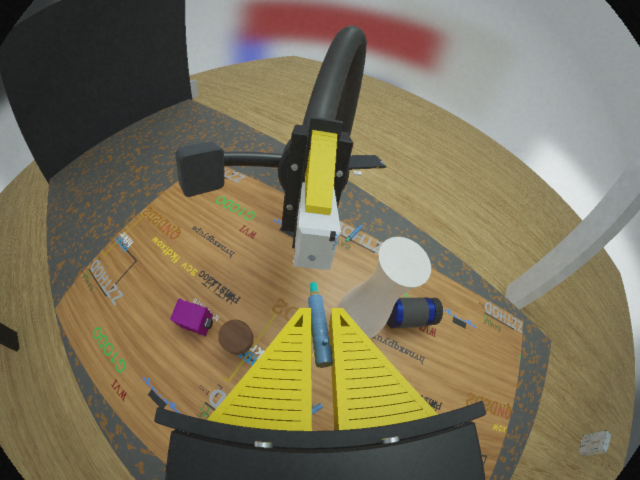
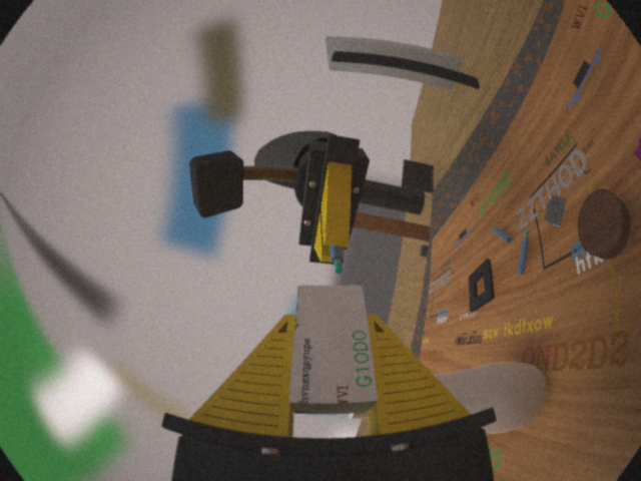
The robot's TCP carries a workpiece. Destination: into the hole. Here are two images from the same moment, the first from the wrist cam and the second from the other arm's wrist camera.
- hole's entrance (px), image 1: [311, 257]
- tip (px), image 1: [313, 284]
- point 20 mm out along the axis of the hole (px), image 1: [311, 287]
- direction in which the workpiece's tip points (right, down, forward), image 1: [-0.12, -0.65, 0.75]
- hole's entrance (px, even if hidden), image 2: [337, 295]
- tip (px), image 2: [338, 271]
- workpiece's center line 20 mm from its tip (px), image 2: [336, 249]
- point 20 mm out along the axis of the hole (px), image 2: [335, 265]
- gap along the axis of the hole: 16.7 mm
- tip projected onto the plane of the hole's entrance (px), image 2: [340, 296]
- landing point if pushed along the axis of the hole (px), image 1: [313, 260]
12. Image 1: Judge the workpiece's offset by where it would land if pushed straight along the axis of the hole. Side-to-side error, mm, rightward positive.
0.9 mm
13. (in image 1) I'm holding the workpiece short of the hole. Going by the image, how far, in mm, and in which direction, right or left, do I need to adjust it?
0.9 mm, left
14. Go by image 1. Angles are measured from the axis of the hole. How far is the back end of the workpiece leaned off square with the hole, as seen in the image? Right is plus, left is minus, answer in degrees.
5°
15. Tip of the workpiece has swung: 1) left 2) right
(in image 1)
1
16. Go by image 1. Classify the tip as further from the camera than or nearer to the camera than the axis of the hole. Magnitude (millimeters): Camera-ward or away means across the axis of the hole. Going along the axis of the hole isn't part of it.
further, 1.6 mm
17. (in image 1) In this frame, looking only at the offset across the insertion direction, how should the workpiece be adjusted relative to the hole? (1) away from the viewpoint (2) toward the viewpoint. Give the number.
2
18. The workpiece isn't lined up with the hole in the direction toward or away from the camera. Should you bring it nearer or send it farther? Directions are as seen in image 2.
Nearer
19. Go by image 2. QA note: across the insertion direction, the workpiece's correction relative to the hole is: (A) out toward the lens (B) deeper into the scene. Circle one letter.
A
